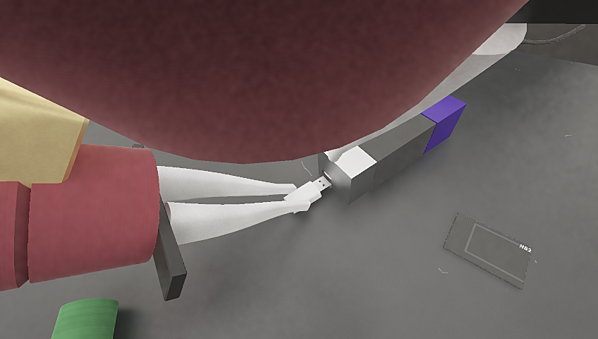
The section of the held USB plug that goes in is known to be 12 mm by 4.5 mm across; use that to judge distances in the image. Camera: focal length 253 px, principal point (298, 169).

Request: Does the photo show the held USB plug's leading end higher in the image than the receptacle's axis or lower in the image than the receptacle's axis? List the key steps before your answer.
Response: Tip at (327, 181), receptacle at (326, 175)
Gap along the axis ≈ 1.7 mm
Pushed straight in, it lands at (329, 180)
Its miss has a component of 5.5 px down in the image
Scale that way ≈ 1.2 px/mm
Offset = 5.5 / 1.2 = 4.6 mm
=> lower
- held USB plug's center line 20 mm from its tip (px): (307, 193)
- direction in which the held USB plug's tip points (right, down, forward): [0.83, -0.49, 0.26]
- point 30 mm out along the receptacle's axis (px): (296, 194)
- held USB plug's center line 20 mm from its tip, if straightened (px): (307, 193)
